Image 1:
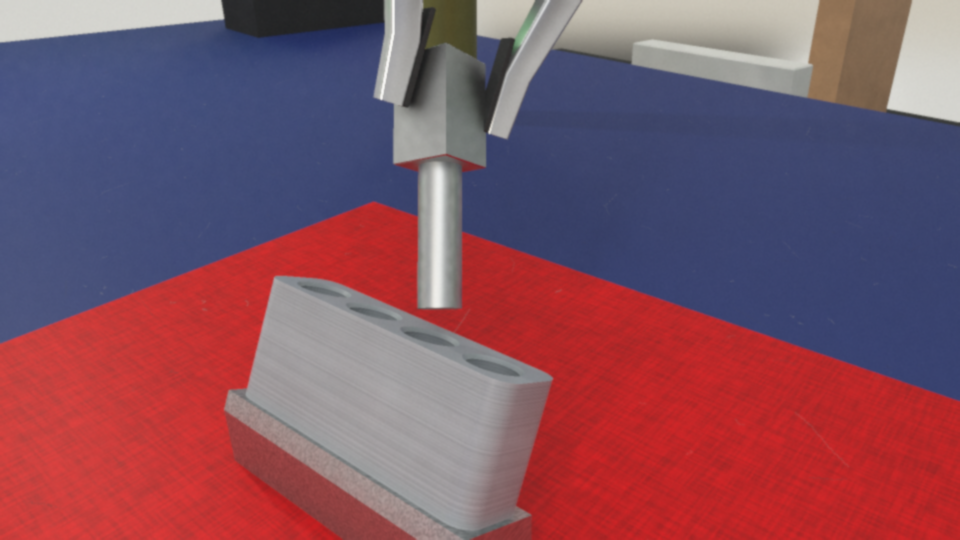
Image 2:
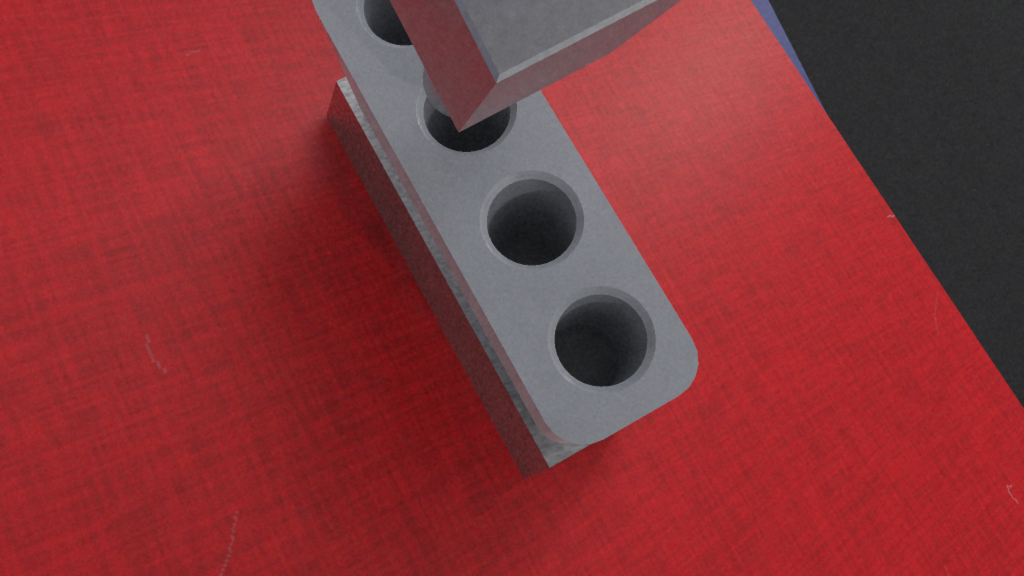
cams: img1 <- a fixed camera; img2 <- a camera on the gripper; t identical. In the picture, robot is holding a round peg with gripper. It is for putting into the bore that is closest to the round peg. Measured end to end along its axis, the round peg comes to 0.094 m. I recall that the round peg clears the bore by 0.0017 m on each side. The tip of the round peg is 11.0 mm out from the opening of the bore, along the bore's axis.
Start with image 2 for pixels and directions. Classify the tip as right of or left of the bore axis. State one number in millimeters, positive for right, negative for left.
-0.2
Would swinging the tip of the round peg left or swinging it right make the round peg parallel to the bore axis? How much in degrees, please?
Right, 6°
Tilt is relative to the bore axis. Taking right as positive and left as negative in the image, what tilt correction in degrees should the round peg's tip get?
6°
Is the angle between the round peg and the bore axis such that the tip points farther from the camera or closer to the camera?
Farther
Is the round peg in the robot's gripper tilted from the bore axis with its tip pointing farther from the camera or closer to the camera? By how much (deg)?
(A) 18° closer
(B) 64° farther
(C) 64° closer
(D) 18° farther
D
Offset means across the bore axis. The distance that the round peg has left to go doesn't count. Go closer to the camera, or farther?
Closer.
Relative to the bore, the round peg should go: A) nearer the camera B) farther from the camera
A
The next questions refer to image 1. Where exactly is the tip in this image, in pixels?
[439, 308]
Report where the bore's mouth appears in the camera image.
[430, 336]
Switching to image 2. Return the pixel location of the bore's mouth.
[466, 108]
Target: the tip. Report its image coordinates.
[461, 79]
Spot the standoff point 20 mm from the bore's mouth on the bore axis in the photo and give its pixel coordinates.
[460, 63]
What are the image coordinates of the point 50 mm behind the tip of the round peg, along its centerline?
[491, 17]
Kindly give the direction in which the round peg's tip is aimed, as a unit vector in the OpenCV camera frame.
[-0.15, -0.10, 0.98]
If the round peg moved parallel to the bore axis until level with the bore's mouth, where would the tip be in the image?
[464, 103]
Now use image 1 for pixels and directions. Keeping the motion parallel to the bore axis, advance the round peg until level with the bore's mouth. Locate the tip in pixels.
[432, 337]
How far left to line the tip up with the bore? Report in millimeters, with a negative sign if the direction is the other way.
0.8
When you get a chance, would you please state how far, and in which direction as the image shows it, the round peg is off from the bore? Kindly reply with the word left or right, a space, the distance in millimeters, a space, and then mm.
right 0.8 mm
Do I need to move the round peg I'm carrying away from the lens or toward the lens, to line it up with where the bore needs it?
I need to move it away from the lens.
